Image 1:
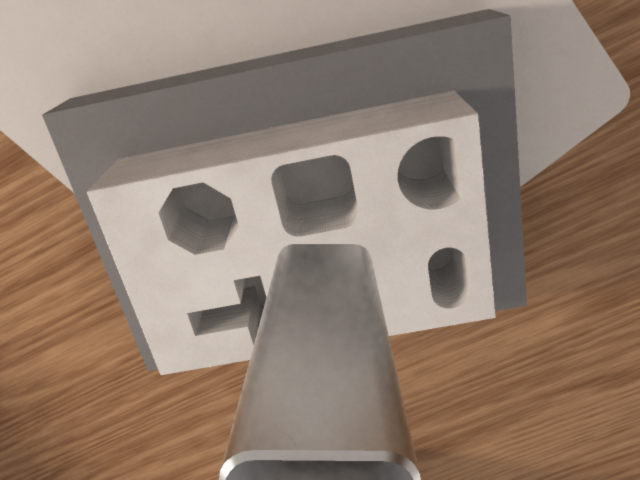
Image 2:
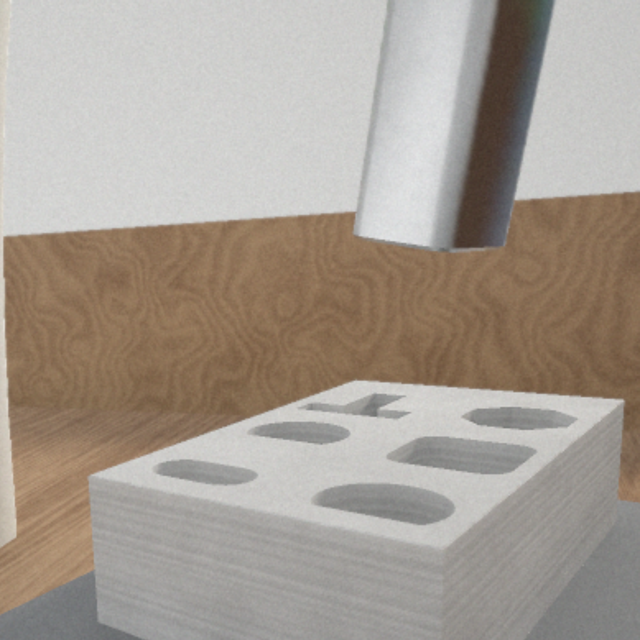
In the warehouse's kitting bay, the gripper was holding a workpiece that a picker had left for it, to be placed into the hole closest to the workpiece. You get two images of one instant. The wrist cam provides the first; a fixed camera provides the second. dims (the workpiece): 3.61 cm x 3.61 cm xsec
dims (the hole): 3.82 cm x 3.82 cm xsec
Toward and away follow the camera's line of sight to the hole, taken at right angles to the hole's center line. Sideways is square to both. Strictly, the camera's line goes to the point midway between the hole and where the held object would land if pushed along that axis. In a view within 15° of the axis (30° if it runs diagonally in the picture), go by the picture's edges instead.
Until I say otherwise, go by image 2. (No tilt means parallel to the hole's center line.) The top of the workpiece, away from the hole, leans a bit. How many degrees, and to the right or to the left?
9° to the right
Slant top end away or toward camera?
away
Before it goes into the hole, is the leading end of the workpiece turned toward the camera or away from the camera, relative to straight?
away
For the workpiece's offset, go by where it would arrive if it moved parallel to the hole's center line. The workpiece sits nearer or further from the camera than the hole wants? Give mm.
Further, 3.1 mm.
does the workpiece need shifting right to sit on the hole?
yes
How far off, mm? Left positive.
11.2 mm
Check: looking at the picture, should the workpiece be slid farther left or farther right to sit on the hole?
Farther right
